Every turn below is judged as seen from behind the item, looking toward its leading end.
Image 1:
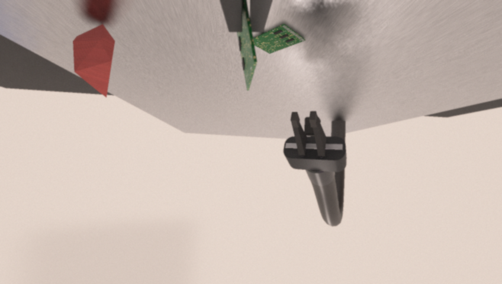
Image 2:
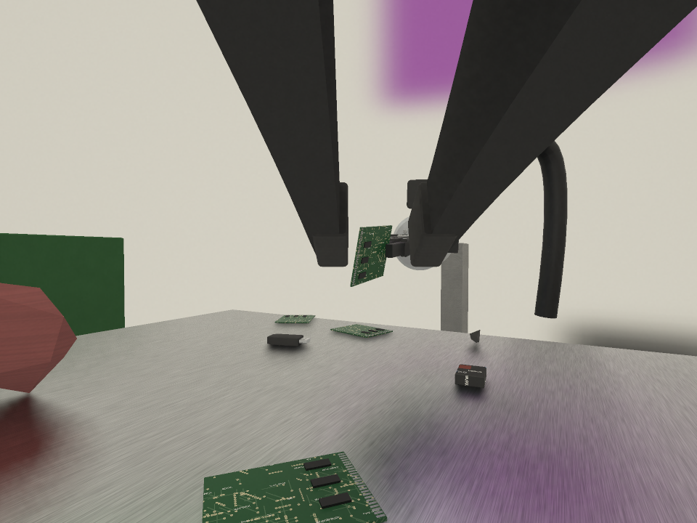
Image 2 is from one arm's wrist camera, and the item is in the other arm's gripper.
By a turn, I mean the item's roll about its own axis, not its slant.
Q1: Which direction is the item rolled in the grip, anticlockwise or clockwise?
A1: Anticlockwise
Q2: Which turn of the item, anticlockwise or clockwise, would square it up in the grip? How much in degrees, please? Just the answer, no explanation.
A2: 10° clockwise
